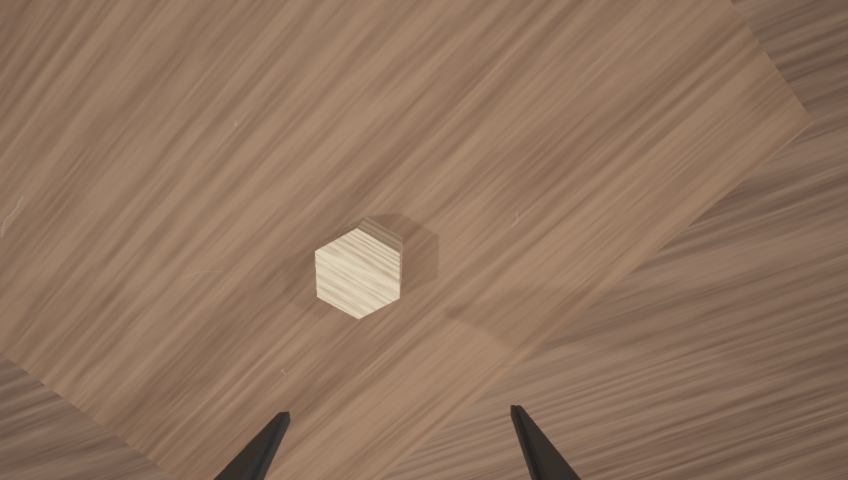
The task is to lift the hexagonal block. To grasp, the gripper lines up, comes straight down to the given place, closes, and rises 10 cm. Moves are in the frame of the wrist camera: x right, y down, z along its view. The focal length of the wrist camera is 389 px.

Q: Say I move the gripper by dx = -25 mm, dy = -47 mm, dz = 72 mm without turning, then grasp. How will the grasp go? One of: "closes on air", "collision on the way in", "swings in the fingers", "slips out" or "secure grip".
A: secure grip

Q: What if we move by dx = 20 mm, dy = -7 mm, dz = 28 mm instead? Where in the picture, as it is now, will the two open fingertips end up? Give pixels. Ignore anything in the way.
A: [357, 372] and [541, 366]

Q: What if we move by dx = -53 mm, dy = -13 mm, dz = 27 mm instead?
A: [189, 358] and [374, 353]

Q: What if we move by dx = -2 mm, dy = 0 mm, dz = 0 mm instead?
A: [285, 415] and [505, 409]
